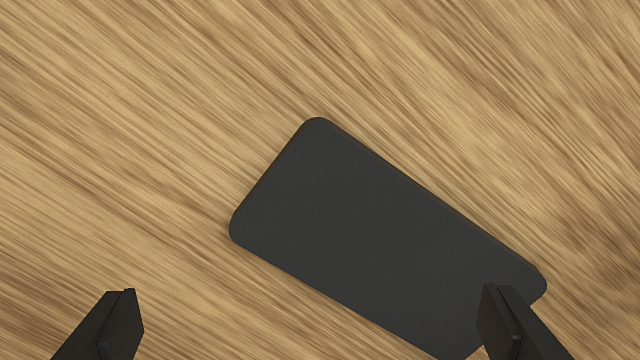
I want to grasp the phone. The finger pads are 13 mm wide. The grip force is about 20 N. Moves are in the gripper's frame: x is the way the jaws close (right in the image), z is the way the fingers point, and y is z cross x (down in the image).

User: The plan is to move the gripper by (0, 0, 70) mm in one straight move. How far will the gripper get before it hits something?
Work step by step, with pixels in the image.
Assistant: Path of the gripper's tip: (311, 306) to (309, 172)
Height above the table: 116 mm to 45 mm
Nothing is in the way.
Answer: All the way

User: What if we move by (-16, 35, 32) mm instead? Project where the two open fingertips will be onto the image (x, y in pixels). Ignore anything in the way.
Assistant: (141, 323) and (382, 319)

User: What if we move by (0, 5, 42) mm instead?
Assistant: (185, 228) and (433, 225)

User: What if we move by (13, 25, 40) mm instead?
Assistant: (230, 283) and (465, 279)
